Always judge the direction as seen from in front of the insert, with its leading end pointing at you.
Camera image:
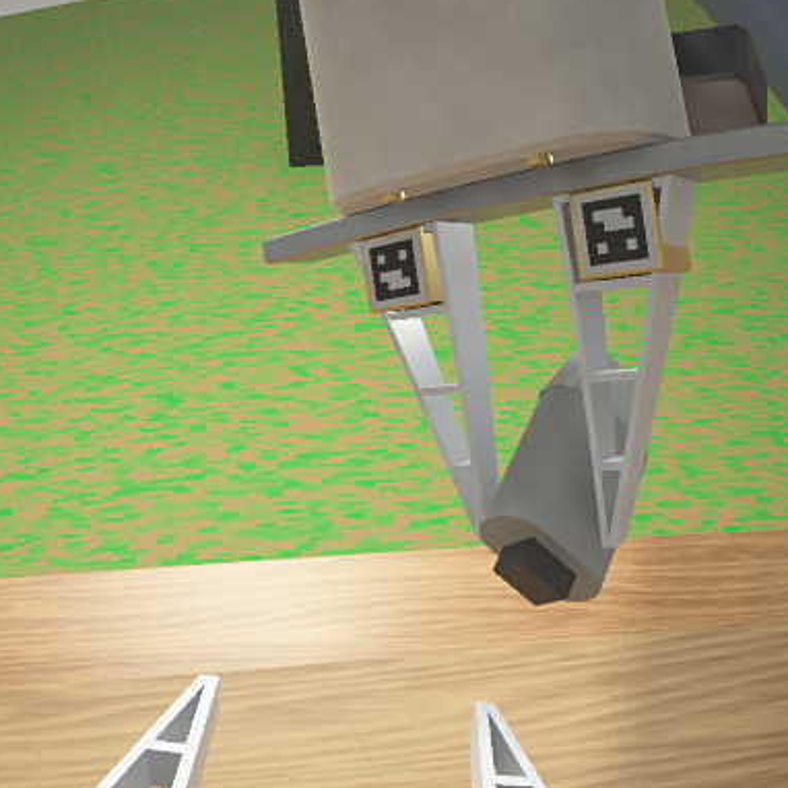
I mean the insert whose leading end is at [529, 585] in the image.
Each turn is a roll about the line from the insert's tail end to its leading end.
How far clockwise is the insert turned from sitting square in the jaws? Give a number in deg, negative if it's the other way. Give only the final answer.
-23
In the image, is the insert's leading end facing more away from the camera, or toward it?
Toward
